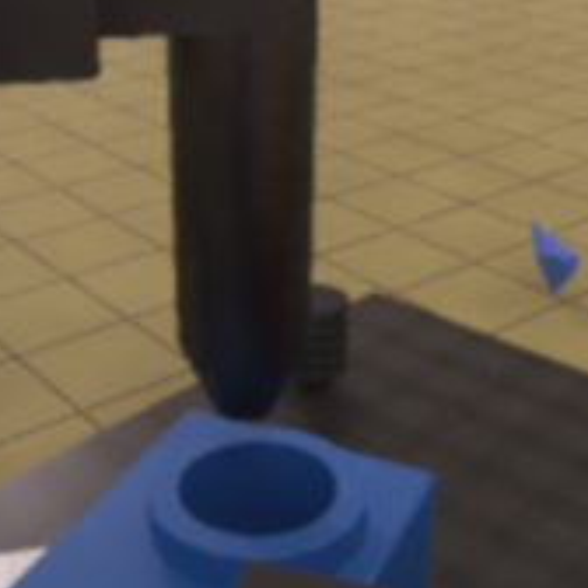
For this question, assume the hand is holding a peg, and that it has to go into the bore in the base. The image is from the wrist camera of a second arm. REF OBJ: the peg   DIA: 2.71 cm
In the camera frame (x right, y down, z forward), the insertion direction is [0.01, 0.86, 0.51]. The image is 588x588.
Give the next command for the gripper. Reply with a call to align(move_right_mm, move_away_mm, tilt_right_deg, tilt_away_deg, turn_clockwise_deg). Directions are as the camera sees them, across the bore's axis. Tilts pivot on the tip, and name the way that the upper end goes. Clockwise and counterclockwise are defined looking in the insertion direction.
align(2.5, -12.4, -1, -3, 0)
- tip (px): (244, 407)
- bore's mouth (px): (257, 485)
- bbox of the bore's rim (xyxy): [178, 441, 337, 536]
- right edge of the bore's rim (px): (337, 484)
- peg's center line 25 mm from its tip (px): (243, 296)
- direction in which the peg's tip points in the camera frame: [0.00, 0.89, 0.46]
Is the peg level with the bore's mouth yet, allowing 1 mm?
no
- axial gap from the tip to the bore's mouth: 11.2 mm
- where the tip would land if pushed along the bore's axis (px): (244, 451)
